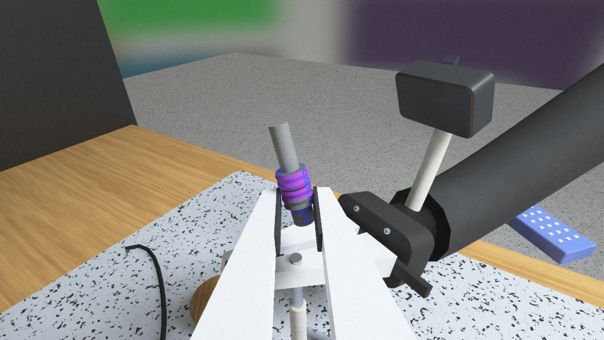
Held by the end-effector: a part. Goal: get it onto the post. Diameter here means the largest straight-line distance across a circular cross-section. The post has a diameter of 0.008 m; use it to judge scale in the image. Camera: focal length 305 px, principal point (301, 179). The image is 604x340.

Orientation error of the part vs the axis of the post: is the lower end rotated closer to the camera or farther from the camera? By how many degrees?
Closer, 10 degrees
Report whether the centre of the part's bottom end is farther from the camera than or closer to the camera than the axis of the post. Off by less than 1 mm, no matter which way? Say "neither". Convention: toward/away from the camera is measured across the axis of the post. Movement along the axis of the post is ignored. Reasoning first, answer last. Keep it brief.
Lower end at (304, 220), post at (295, 257)
Gap along the axis ≈ 26.7 mm
Pushed straight on, it lands at (305, 253)
Its miss has a component of 3.8 px farther from the camera
Scale that way ≈ 1.19 px/mm
Offset = 3.8 / 1.19 = 3.2 mm
Answer: Farther
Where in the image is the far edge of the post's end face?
(295, 252)
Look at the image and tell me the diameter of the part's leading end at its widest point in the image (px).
22 px
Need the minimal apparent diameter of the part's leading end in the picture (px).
11 px
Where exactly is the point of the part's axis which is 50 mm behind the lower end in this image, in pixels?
(282, 140)
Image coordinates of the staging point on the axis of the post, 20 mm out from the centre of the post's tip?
(294, 233)
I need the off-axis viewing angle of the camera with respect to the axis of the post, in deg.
43 degrees
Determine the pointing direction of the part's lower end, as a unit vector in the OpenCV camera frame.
[0.24, 0.89, 0.38]
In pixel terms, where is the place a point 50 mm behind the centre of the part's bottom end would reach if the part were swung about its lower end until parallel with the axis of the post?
(303, 143)
